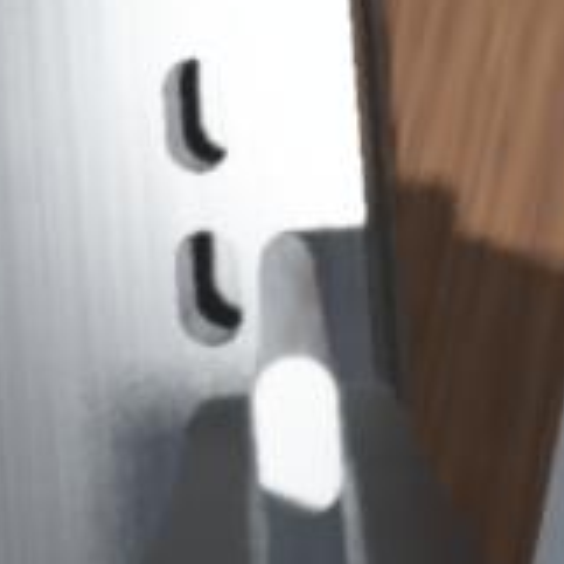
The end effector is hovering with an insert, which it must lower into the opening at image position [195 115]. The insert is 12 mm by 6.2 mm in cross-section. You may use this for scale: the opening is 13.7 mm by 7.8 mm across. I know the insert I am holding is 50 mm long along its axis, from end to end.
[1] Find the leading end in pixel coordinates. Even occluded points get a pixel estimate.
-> (287, 287)

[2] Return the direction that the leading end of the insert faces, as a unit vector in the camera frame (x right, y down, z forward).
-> [-0.05, 0.03, 1.00]

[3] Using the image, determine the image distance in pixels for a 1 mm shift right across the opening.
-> 8.4

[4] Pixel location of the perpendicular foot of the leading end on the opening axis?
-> (189, 119)

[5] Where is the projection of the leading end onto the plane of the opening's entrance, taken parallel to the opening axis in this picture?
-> (292, 281)

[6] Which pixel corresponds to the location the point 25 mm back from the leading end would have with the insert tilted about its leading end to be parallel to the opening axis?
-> (233, 356)

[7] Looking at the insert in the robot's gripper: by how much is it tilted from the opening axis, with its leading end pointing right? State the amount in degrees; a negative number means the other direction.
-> -12.7

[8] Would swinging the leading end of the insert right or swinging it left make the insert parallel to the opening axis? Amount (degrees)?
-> right, 12.7°

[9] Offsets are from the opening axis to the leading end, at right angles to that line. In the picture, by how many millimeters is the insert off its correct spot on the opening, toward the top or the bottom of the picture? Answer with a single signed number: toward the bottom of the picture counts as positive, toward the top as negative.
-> +18.7 mm

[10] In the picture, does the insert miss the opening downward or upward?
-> It misses downward in the picture.

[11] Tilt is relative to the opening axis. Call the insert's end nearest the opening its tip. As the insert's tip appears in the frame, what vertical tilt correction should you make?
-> Tip tilted up

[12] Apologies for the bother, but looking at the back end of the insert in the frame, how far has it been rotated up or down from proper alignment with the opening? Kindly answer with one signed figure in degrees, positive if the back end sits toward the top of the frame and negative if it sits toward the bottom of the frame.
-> +2.1°

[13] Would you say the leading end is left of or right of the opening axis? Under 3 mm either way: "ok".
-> right

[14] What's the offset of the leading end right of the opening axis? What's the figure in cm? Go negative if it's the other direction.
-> +1.14
